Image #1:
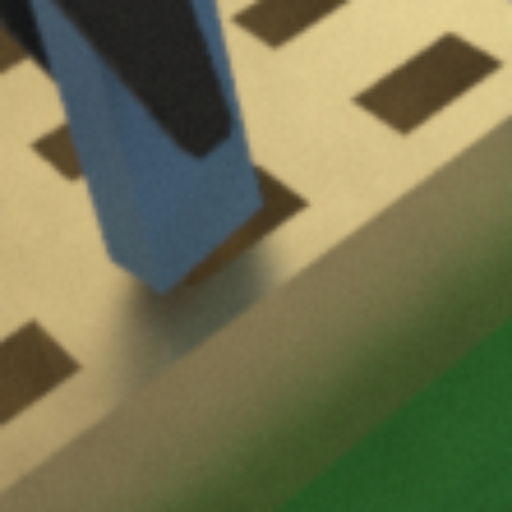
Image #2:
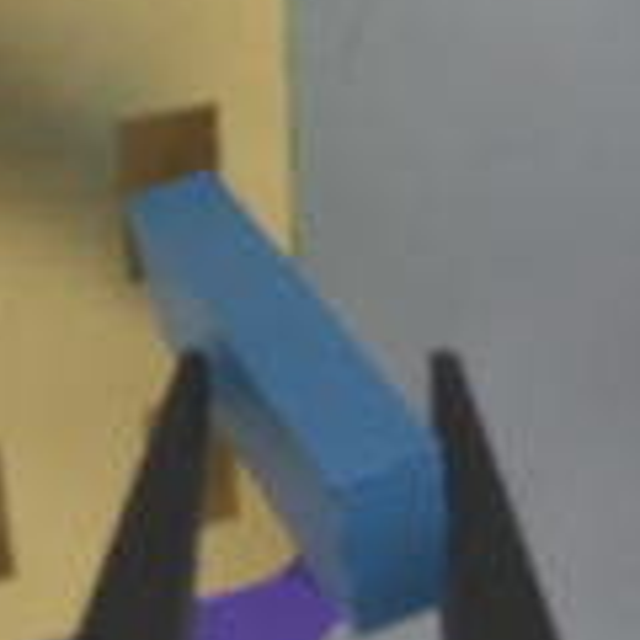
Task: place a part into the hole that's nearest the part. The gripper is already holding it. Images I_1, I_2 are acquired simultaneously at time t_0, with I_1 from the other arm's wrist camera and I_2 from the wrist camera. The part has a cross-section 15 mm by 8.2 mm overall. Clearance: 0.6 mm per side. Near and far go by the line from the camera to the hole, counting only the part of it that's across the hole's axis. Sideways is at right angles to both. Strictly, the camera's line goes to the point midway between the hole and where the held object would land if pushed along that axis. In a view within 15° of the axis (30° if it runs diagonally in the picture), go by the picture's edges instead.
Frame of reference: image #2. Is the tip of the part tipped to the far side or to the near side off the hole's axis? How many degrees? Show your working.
If it were straight, the part would be seen about 34° from end-on
It's seen about 34° from end-on
Its tail end leans 34 - 34 = 0°
Final answer: 0°

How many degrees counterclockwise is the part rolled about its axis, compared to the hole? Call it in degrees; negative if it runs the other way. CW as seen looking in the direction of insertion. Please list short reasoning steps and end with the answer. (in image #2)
Across its tip, its midline runs from (142, 268) to (227, 239)
Matched to the hole, that would run from (141, 263) to (228, 244)
So it's rolled about 8° counterclockwise
Final answer: +8

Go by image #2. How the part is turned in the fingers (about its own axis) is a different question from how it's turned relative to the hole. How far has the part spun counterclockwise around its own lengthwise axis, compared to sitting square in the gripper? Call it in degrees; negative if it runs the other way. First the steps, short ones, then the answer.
Across its tip, its midline runs from (142, 268) to (227, 239)
Square in the fingers, that would run from (141, 262) to (228, 245)
So it's rolled about 9° counterclockwise
Final answer: +9

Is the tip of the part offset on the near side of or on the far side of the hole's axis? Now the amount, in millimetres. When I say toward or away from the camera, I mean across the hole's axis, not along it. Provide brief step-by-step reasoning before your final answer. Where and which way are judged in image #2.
Image #2: tip at (185, 254), hole at (172, 194)
Image #1: tip at (187, 234), hole at (226, 223)
Let g be the gap along the axis, d the offset away from image #2's camera, and s the offset to the right in image #2
s ≈ -2.3 mm
In image #2 it looks 4.9 mm out along the axis: 0.53 g + 0.85 d + 0.01 s = 4.9
In image #1 it looks 0.0 mm out along the axis: 0.72 g - 0.58 d - 0.38 s = 0.0
Solving: g = 2.3 mm, d = 4.4 mm
Final answer: Far side, 4.4 mm
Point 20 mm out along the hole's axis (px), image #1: (192, 83)
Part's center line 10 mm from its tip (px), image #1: (168, 164)
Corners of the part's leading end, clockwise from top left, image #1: (109, 261), (209, 176), (263, 206), (163, 296)
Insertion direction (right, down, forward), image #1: [0.15, 0.83, 0.54]
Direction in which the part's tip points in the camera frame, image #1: [0.15, 0.83, 0.54]
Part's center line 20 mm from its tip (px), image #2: (266, 365)
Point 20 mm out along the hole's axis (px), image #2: (252, 300)
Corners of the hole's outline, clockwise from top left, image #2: (114, 120), (218, 101), (226, 262), (128, 284)
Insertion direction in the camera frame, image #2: [-0.39, -0.53, 0.76]
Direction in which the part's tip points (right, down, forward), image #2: [-0.39, -0.53, 0.76]
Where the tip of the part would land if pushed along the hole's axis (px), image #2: (176, 242)
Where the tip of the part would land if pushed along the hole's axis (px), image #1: (191, 249)

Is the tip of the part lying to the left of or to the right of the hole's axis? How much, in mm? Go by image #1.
Left, 4.3 mm

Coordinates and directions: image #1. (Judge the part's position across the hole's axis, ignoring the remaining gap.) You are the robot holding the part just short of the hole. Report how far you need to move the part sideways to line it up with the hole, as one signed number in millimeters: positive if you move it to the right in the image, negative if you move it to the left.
+4.3 mm
